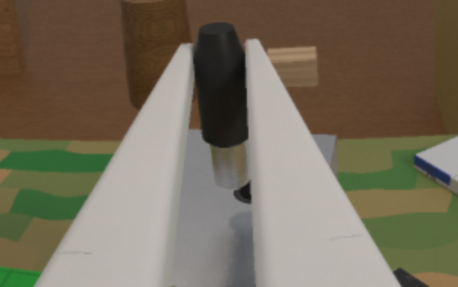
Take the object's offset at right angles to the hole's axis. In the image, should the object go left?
No
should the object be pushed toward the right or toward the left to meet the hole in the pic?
toward the right
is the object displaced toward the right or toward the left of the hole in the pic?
toward the left
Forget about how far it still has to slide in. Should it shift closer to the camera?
No
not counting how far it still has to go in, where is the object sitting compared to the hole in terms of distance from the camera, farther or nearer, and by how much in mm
nearer, 9 mm
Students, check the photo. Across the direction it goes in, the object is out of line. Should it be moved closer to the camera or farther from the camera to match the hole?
Farther
